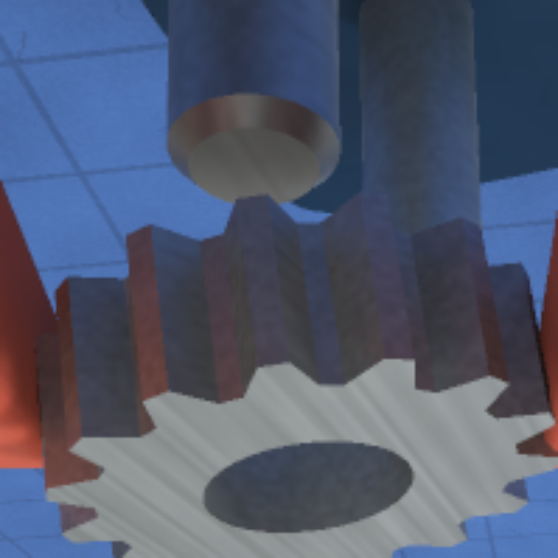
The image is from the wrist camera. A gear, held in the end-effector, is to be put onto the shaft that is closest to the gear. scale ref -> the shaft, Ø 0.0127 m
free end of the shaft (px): (254, 168)
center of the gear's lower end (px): (289, 347)
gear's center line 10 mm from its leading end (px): (306, 474)
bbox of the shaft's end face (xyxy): [188, 127, 319, 206]
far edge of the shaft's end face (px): (255, 206)
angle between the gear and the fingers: 88 degrees
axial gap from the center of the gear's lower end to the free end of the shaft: 14 mm
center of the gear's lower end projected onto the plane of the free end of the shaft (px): (288, 176)
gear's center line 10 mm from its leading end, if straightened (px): (290, 477)
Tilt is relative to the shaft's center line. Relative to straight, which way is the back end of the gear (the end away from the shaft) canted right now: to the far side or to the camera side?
Camera side
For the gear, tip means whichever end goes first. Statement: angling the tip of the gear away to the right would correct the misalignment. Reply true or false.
true
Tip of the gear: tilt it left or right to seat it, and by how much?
Right by 6°
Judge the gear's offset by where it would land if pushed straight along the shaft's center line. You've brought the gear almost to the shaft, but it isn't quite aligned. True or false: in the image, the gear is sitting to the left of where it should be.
False
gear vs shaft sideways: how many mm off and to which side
2 mm, right
